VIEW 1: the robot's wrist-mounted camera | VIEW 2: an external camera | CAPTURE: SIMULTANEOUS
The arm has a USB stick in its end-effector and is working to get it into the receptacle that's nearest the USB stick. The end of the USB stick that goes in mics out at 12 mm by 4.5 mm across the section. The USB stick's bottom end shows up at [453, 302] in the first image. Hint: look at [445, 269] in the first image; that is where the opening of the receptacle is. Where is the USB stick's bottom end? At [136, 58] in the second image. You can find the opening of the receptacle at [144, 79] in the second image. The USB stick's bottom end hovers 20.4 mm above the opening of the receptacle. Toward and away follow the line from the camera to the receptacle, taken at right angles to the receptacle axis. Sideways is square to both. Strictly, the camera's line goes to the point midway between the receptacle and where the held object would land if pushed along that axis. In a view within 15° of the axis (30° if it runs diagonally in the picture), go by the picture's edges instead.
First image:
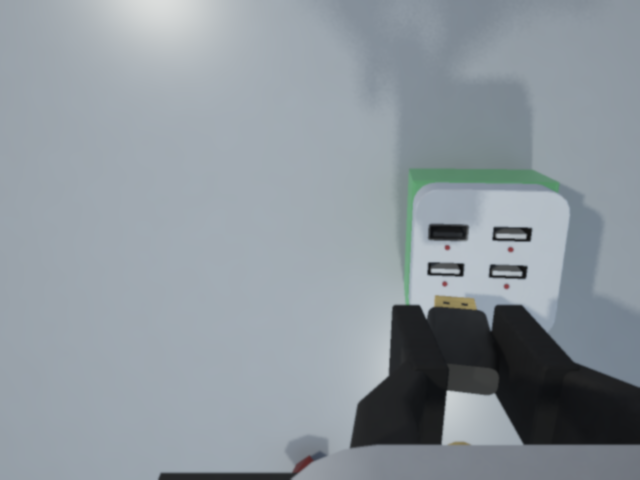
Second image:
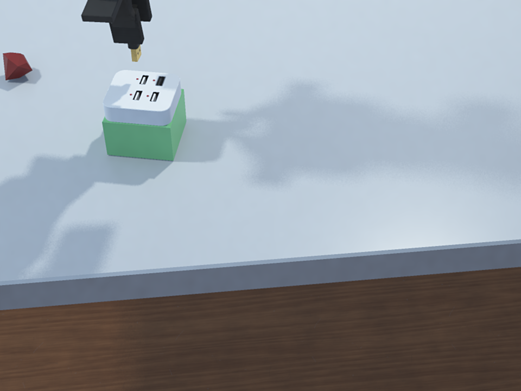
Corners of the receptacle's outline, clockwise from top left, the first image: [427, 261], [464, 263], [463, 277], [426, 275]
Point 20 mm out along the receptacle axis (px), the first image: [453, 291]
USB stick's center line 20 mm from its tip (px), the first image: [458, 333]
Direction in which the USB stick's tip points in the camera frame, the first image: [0.20, -0.29, 0.94]
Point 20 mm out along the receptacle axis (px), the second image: [141, 58]
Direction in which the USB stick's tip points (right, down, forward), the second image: [0.01, 0.78, 0.63]
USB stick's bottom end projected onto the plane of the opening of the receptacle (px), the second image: [139, 79]
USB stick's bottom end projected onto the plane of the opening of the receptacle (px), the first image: [446, 279]
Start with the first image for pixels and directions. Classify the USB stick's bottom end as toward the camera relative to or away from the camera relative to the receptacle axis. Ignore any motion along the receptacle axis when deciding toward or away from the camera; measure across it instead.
Away
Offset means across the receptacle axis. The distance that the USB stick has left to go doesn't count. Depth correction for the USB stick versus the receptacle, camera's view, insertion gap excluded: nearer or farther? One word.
nearer
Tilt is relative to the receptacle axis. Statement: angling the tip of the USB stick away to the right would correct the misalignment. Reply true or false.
false
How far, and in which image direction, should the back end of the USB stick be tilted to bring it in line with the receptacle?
4° to the right
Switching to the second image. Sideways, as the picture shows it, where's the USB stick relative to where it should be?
Too far left
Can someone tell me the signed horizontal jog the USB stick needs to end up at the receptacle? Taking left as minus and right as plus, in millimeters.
+3.7 mm
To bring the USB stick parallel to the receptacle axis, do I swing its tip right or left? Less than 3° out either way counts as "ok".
ok
